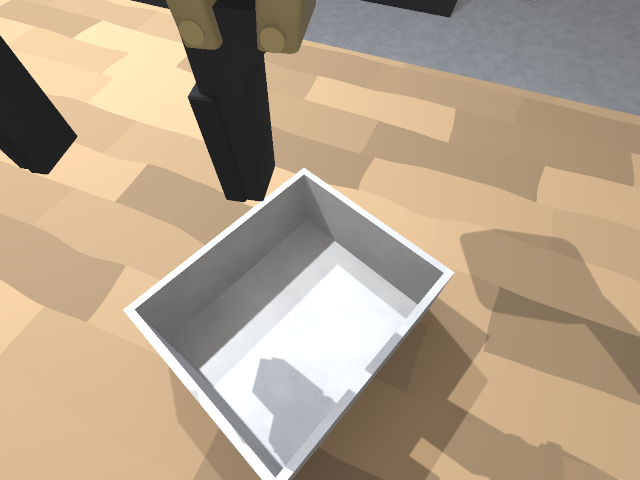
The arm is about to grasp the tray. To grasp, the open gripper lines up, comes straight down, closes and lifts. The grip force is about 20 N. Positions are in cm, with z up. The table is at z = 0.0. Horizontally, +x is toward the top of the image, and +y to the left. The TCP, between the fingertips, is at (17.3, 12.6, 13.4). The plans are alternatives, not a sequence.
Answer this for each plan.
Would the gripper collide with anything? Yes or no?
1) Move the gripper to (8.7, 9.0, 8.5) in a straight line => No
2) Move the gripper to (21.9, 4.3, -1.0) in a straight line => Yes
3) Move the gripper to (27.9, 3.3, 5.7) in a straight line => No
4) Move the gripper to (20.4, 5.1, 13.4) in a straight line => No
